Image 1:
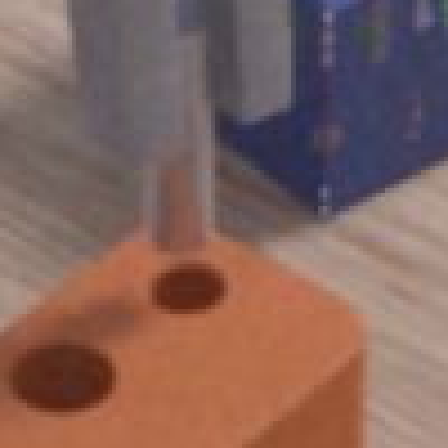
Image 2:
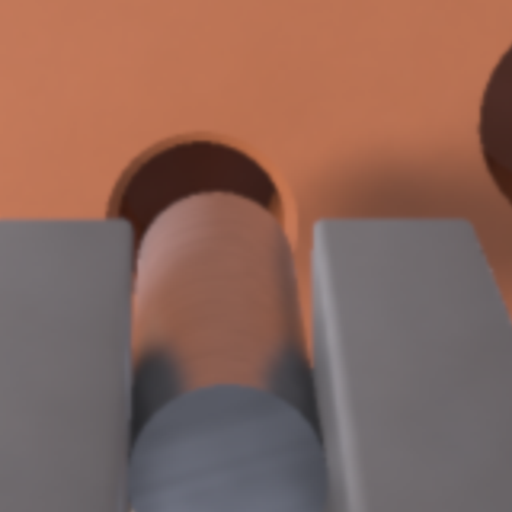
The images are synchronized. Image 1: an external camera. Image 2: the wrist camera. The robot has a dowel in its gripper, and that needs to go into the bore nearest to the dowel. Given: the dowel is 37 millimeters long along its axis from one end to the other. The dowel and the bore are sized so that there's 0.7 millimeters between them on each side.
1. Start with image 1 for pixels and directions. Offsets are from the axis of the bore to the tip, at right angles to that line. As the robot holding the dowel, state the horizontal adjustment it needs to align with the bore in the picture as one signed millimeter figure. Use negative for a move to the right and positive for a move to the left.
-1 mm
